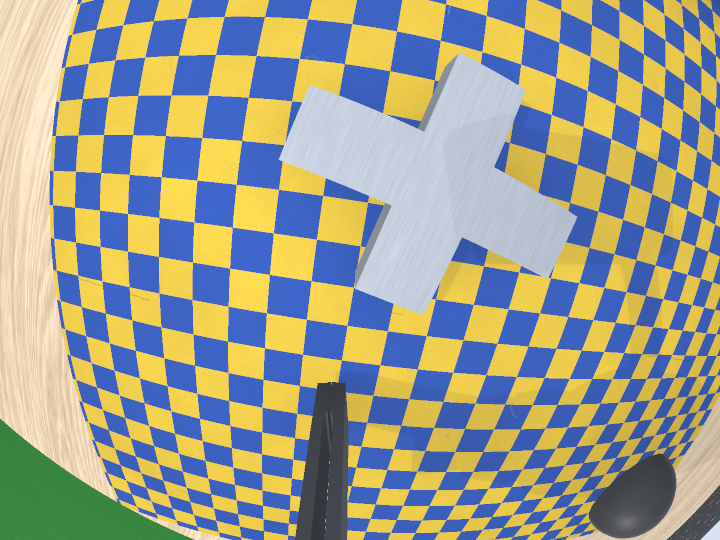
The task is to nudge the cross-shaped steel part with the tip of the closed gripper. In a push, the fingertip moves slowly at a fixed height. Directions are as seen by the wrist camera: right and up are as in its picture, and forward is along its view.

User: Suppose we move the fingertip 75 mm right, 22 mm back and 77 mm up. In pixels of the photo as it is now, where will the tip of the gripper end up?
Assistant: (572, 174)

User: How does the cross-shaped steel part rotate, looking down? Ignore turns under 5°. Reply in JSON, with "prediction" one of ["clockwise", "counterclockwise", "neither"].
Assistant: {"prediction": "counterclockwise"}

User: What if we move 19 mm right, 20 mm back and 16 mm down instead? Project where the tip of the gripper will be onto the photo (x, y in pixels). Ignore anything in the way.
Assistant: (390, 475)

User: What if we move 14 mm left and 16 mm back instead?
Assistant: (285, 423)

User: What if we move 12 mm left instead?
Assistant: (299, 405)
